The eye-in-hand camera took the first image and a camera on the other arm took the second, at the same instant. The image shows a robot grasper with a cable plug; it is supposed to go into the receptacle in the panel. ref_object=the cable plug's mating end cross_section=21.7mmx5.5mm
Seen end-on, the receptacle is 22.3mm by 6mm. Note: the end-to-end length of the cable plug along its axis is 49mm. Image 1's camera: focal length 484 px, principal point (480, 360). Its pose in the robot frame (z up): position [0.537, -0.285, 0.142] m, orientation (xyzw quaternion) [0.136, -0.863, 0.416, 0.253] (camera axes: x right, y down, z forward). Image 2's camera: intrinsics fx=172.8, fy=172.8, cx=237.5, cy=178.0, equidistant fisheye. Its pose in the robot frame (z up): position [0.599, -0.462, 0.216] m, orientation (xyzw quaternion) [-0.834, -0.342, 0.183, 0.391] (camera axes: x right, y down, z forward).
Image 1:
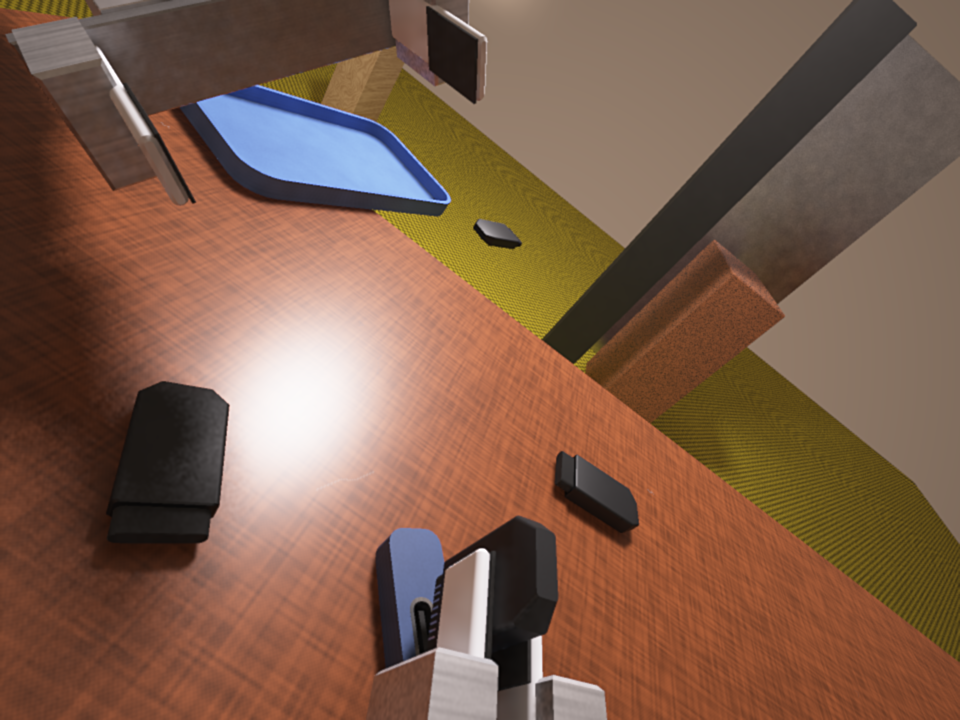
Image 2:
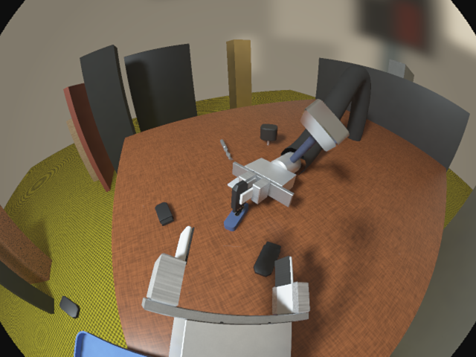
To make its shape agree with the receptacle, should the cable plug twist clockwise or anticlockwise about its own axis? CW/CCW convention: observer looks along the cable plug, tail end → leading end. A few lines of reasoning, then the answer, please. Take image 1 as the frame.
Across its leading end, its midline runs from (434, 660) to (444, 576)
Matched to the receptacle, that would run from (444, 660) to (435, 574)
So it's rolled about 16° clockwise
So: Anticlockwise
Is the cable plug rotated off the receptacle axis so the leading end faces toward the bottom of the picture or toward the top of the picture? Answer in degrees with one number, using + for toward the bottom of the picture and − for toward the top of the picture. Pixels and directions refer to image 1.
-5
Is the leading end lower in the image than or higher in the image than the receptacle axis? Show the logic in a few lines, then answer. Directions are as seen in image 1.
Leading end at (439, 615), receptacle at (427, 642)
Gap along the axis ≈ 8.3 mm
Pushed straight in, it lands at (425, 626)
Its miss has a component of 14.4 px toward the top of the picture
Scale that way ≈ 3.82 px/mm
Offset = 14.4 / 3.82 = 3.8 mm
So: Higher
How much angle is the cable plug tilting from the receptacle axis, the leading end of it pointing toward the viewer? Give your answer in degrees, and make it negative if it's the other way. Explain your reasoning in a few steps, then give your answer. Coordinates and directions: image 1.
If it were straight, the cable plug would be seen about 36° from end-on
It's seen about 31° from end-on
Its tail end leans 36 - 31 = 5° toward the viewer, so its leading end points away from the viewer
So: -5
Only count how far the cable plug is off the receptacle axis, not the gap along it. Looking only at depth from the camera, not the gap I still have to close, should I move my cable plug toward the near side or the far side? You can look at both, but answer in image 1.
Toward the near side.
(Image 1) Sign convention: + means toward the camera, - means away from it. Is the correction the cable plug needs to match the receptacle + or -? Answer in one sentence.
The correction is +.
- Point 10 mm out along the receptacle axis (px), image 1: (445, 630)
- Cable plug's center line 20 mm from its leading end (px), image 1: (477, 597)
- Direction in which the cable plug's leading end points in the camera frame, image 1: [-0.53, 0.57, 0.63]
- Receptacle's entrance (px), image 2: (239, 210)
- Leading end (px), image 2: (238, 208)
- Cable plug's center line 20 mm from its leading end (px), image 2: (239, 198)
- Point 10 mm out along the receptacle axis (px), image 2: (239, 206)
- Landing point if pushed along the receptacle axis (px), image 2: (238, 212)
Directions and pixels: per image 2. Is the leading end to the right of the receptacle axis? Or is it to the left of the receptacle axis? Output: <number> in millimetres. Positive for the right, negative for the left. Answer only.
-2.1
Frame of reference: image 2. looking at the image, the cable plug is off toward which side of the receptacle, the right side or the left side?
the left side
